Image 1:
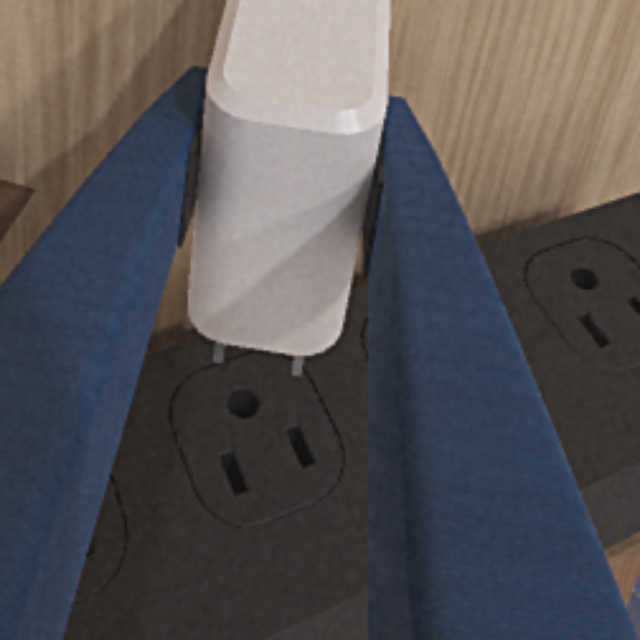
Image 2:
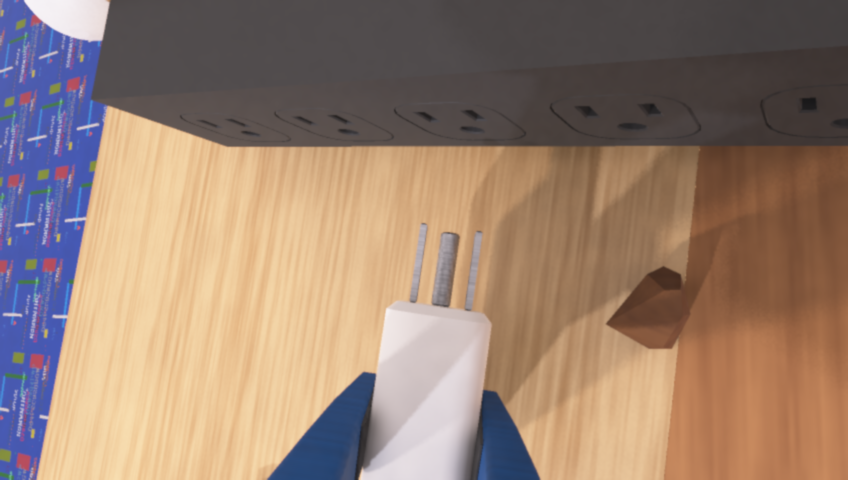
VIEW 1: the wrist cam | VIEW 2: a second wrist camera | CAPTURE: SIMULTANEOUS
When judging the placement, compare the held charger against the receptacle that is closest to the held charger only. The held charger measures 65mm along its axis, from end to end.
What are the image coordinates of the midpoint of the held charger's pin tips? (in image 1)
(263, 326)

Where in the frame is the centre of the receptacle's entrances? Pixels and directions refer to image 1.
(255, 431)

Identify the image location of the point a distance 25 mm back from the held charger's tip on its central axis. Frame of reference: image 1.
(277, 221)

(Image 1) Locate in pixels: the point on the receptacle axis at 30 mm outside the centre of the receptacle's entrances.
(272, 321)

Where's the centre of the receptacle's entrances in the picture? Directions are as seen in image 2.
(460, 123)

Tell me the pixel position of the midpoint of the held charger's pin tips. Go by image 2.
(451, 230)

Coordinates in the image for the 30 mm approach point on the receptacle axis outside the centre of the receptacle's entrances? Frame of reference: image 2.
(442, 246)

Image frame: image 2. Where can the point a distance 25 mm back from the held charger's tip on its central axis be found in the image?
(436, 334)

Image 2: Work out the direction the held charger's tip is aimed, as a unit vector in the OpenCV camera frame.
[0.14, -0.99, 0.09]

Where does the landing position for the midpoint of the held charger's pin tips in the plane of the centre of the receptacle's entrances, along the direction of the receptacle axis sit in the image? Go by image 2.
(466, 126)

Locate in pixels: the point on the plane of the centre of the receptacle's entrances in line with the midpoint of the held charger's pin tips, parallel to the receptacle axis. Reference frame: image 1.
(249, 419)

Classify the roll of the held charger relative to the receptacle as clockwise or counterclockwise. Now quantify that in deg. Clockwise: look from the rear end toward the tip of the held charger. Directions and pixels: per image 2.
31 degrees clockwise

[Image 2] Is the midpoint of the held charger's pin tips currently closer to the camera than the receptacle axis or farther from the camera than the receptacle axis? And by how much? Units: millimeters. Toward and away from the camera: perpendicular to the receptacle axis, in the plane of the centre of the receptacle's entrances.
2 mm farther

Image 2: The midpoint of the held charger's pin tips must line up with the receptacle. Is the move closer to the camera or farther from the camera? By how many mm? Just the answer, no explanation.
2 mm closer

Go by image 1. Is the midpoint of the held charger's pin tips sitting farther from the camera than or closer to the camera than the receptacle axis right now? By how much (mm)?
2 mm farther

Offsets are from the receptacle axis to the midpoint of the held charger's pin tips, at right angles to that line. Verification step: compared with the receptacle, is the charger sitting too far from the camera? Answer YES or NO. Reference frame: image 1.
YES
